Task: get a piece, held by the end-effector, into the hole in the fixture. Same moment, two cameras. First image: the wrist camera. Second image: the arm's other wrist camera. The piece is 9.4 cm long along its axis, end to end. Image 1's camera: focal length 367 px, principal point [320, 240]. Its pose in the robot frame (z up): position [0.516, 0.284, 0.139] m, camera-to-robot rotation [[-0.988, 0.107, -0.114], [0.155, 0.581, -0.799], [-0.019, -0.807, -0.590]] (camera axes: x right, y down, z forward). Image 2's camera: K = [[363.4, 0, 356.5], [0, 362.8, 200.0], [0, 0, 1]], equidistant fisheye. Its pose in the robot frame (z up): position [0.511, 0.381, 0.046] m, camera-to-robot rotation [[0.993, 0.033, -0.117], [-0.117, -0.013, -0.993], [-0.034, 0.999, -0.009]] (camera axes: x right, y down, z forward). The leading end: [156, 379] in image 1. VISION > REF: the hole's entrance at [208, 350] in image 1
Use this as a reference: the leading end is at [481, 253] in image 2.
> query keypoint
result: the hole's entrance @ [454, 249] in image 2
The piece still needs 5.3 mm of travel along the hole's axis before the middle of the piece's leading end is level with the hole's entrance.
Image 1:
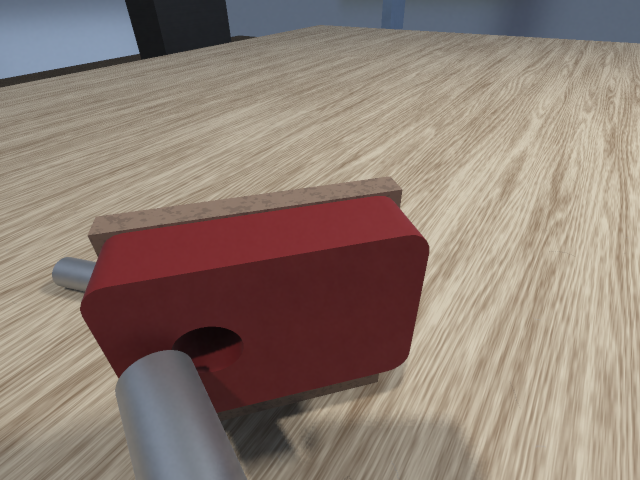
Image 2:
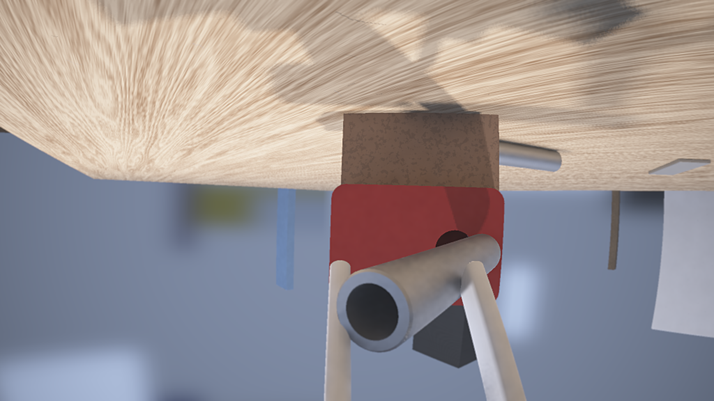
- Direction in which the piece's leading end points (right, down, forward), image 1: [-0.56, -0.47, 0.68]

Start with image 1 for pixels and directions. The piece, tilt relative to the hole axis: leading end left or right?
Left

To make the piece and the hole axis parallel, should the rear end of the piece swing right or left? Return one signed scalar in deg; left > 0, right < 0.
19
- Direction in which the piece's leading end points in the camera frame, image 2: [0.53, 0.01, 0.85]

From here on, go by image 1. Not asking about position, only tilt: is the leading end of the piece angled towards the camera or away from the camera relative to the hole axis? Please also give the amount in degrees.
Away, 6°

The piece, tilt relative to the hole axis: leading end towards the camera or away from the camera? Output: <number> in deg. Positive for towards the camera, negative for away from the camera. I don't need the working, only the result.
-6
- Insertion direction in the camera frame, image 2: [0.21, 0.02, 0.98]
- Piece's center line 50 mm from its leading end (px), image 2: [445, 273]
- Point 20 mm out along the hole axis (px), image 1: [209, 430]

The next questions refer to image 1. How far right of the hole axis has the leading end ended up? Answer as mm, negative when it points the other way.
-11

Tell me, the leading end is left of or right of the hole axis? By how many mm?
Left, 11 mm
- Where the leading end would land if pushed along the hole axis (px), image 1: [158, 359]
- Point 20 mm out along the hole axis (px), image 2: [457, 255]
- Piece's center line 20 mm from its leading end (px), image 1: [183, 456]
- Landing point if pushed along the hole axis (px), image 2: [479, 251]
